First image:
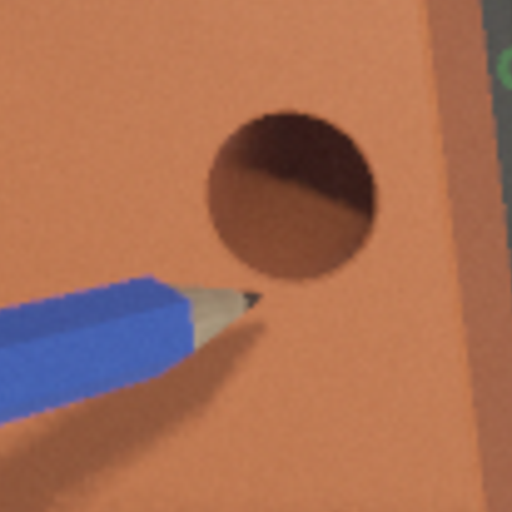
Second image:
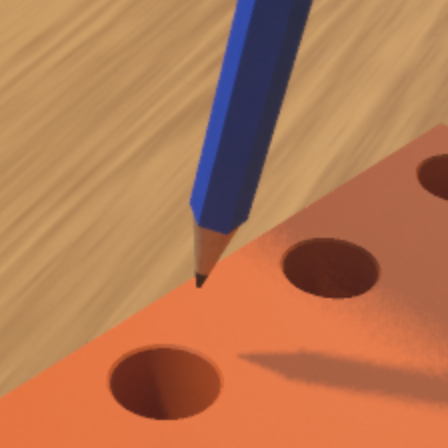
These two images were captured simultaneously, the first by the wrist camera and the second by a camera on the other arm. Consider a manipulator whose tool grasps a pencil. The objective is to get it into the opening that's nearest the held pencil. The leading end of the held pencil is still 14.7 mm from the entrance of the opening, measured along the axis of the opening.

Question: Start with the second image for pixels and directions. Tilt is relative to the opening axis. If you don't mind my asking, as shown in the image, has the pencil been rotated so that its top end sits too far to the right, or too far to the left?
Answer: Its top end sits 7° too far to the right.
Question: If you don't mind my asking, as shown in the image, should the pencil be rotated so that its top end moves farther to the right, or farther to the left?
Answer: Its top end should move 7° farther to the left.
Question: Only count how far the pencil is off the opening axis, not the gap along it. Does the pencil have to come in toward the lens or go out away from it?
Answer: in
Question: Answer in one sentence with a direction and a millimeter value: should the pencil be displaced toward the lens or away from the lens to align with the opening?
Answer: It should be displaced 3.6 mm toward the lens.
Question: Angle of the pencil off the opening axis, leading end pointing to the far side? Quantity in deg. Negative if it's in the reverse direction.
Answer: 17
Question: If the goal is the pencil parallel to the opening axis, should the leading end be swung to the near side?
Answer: yes
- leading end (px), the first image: (258, 296)
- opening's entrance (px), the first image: (289, 197)
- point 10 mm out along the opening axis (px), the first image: (268, 221)
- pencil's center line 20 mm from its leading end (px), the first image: (132, 331)
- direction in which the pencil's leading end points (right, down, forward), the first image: [0.38, 0.07, 0.92]
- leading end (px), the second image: (198, 285)
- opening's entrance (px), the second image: (165, 380)
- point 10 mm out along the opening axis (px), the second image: (167, 327)
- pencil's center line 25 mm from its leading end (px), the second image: (229, 170)
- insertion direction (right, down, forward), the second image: [-0.15, 0.76, 0.63]
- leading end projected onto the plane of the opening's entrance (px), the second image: (194, 365)
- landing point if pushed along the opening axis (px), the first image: (289, 255)
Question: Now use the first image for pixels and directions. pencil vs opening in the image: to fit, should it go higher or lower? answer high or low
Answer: high
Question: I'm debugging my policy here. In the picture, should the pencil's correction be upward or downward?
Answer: Upward
